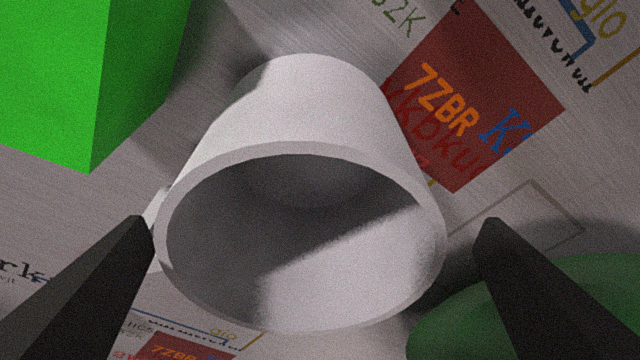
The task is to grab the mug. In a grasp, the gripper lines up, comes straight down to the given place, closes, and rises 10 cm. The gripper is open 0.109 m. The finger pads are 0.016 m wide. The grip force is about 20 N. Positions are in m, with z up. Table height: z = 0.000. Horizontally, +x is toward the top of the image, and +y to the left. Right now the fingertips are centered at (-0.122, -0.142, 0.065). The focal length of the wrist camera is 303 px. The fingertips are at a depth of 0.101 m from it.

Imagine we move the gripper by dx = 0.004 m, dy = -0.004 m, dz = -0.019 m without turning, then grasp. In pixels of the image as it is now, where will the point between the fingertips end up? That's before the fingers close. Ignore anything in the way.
(325, 189)

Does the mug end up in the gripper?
Yes
